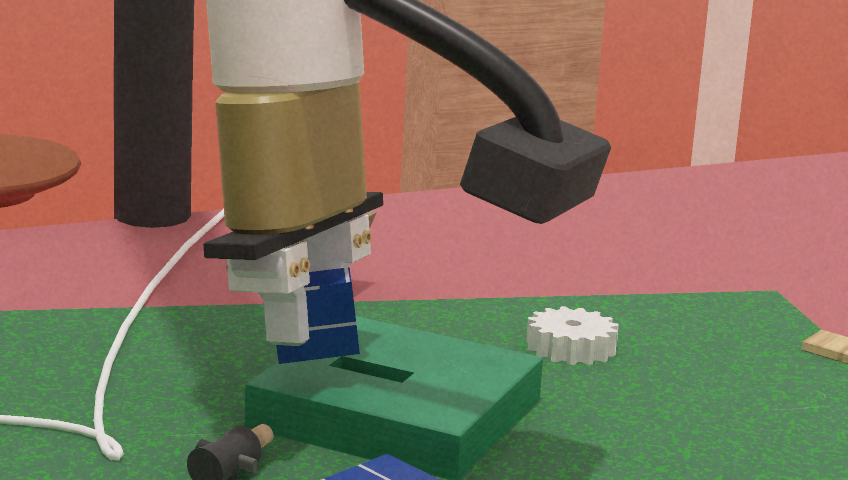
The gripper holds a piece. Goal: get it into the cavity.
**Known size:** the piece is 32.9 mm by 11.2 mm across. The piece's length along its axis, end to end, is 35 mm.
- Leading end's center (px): [318, 351]
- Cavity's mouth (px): [371, 369]
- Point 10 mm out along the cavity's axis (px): [372, 346]
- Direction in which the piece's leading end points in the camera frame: [0.07, 0.86, 0.51]
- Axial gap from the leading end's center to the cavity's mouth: 11 mm
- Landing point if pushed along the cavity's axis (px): [317, 376]
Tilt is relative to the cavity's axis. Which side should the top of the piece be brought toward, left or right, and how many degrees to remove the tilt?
Right, 7.6°
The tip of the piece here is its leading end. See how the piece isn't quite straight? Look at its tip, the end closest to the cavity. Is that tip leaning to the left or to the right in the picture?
Right
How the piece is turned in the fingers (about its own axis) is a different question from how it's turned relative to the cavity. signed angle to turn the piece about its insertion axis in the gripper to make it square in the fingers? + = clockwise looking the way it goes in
+30.3°
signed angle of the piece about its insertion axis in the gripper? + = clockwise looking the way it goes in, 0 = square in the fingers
-30.3°
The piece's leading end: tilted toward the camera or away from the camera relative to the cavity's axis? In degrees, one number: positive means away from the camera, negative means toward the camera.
11.8
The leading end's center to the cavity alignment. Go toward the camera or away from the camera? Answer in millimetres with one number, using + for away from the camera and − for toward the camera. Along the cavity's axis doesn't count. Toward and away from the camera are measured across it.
10
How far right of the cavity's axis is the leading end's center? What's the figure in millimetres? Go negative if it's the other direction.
-22
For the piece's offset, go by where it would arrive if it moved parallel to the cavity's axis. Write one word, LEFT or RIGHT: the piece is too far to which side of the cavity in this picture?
LEFT
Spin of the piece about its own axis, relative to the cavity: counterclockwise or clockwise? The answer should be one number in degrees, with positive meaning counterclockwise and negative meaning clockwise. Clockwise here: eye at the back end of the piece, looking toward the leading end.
30.7
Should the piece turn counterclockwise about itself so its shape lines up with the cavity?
No
